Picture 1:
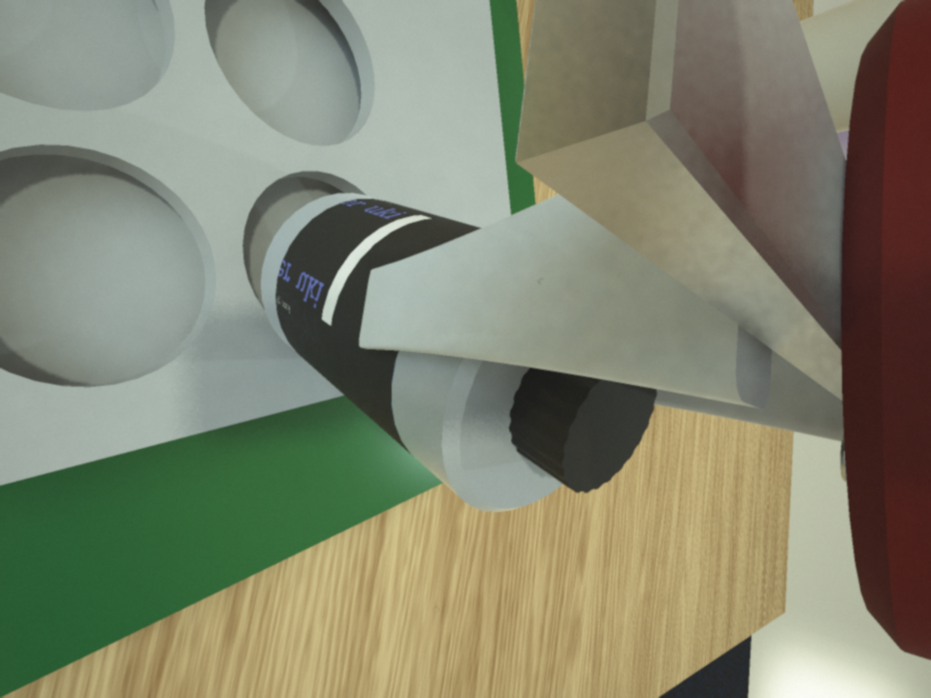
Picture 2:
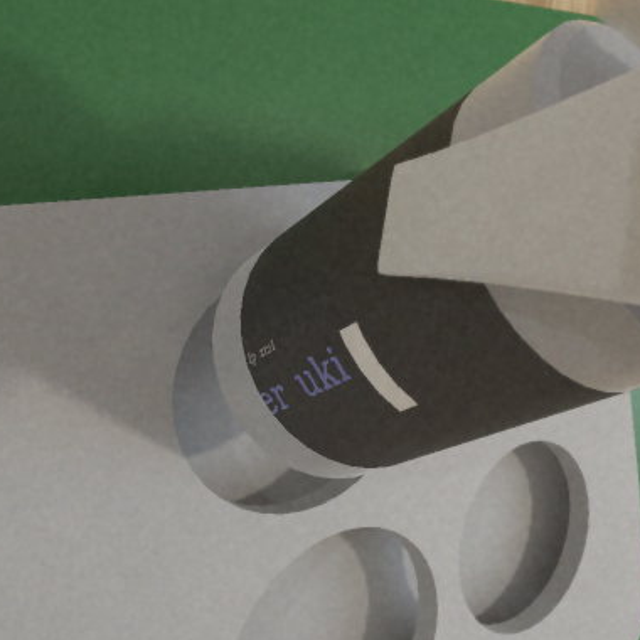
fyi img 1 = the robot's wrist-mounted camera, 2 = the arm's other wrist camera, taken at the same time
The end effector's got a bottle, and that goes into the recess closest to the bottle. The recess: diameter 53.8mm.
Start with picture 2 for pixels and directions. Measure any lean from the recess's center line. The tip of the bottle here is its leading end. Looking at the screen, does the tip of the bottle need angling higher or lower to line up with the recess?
Higher
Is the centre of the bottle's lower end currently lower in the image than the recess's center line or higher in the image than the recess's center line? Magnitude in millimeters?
7.3 mm higher
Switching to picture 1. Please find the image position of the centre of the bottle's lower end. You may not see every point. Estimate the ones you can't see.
[344, 279]
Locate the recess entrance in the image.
[329, 259]
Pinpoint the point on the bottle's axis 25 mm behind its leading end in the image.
[388, 303]
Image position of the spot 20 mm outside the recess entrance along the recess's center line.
[367, 250]
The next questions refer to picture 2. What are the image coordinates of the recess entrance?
[304, 386]
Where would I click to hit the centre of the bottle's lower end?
[330, 355]
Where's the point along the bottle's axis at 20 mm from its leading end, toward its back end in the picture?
[387, 325]
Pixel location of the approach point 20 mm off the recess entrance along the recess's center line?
[355, 397]
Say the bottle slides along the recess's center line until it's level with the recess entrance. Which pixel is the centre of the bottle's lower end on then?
[306, 352]
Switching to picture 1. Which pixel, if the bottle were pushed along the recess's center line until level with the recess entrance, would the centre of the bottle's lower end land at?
[328, 282]
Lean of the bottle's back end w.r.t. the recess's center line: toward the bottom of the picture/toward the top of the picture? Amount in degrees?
19 degrees down
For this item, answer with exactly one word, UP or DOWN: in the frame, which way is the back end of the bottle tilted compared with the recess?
DOWN
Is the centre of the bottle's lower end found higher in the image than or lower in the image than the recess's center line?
Lower
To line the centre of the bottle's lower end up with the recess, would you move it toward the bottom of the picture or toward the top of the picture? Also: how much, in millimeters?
6.8 mm up
